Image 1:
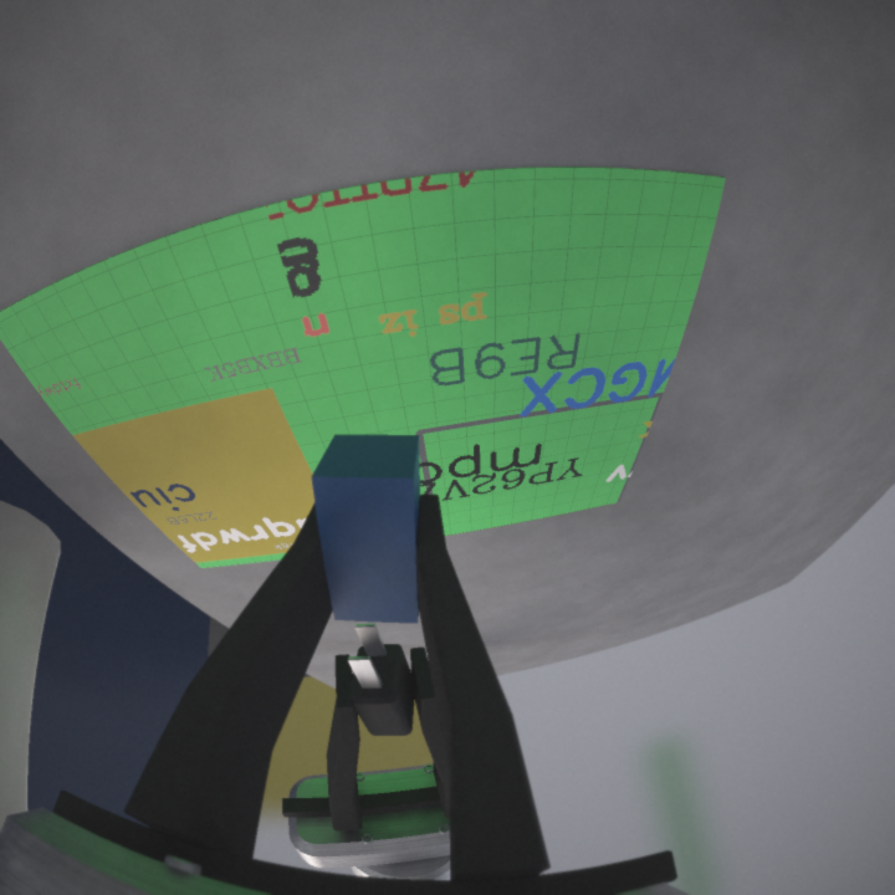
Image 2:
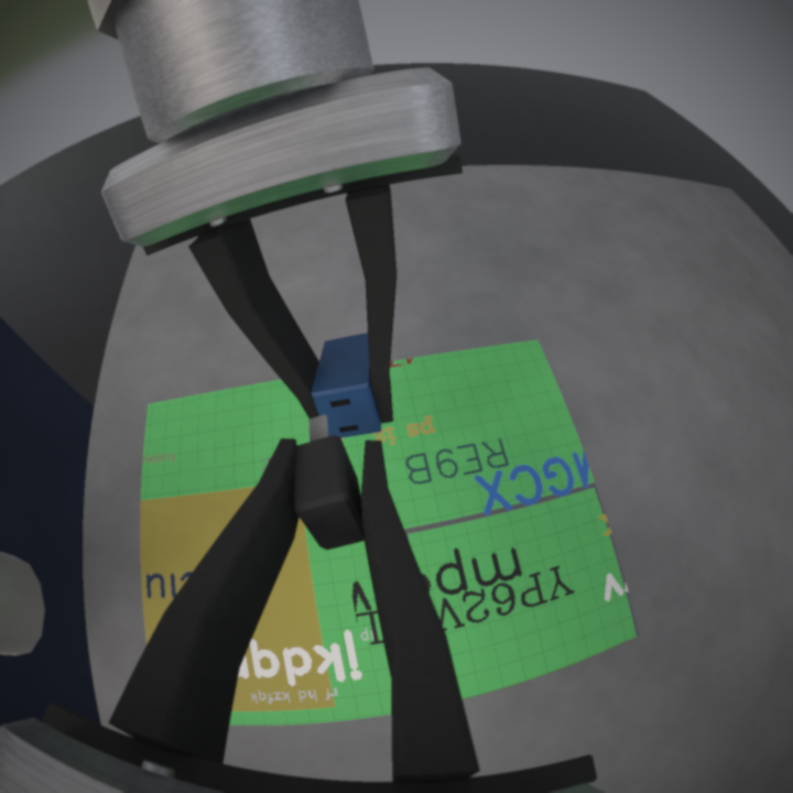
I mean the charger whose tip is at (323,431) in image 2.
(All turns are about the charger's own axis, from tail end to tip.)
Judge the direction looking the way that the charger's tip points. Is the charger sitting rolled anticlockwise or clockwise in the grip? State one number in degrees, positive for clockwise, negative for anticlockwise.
-13
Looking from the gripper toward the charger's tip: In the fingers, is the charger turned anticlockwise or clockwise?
anticlockwise
